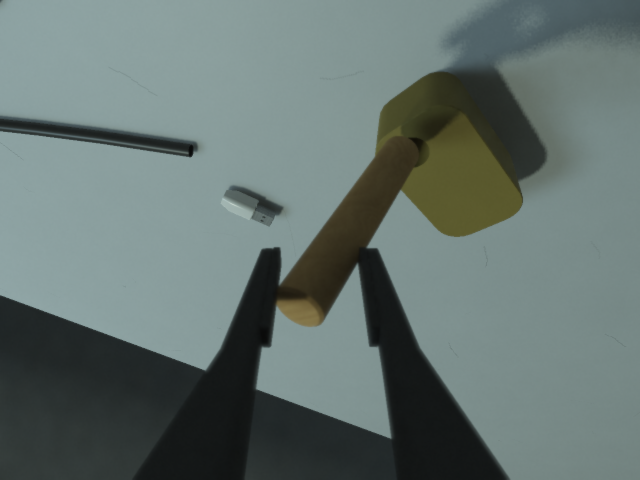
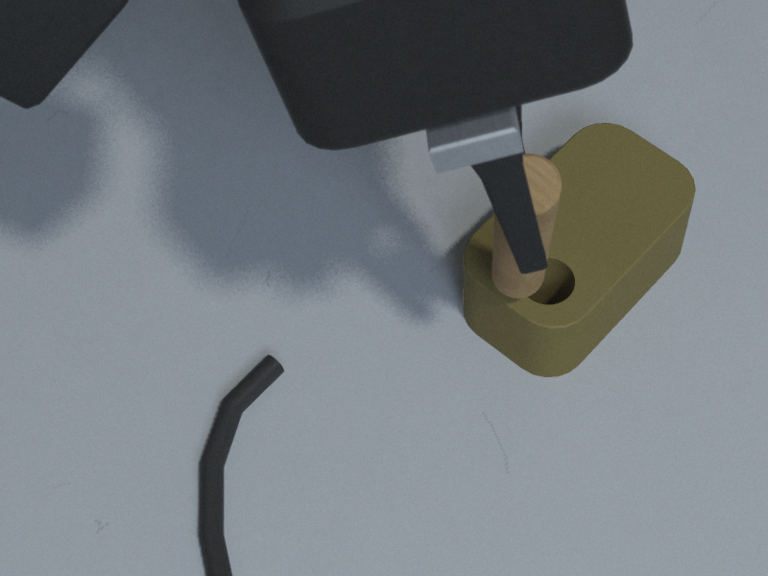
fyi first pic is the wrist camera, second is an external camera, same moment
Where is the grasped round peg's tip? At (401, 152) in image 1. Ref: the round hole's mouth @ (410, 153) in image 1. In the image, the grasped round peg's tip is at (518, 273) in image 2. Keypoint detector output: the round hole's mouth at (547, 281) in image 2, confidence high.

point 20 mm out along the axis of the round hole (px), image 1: (410, 183)
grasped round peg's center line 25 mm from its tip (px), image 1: (377, 188)
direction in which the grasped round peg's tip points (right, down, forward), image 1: [0.45, -0.62, 0.64]
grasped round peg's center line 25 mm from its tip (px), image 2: (520, 249)
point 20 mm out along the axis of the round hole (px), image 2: (551, 241)
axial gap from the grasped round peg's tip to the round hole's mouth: 13.8 mm
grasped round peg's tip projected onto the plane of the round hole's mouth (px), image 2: (516, 300)
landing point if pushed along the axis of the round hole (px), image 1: (401, 132)
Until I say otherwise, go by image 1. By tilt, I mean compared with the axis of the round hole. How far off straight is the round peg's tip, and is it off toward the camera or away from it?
5°, away from the camera
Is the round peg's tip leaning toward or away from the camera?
It's leaning away from the camera.
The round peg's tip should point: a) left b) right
a
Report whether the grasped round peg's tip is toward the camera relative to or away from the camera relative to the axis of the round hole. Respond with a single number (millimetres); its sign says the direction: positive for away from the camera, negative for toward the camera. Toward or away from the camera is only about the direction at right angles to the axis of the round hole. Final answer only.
-9.8
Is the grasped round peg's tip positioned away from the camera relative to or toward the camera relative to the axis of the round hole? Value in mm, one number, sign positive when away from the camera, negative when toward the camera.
-9.8
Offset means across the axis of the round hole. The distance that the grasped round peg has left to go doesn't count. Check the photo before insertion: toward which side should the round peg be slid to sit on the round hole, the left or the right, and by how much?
The right, 3.7 mm
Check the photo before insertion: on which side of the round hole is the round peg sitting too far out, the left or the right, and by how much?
The left, 3.7 mm
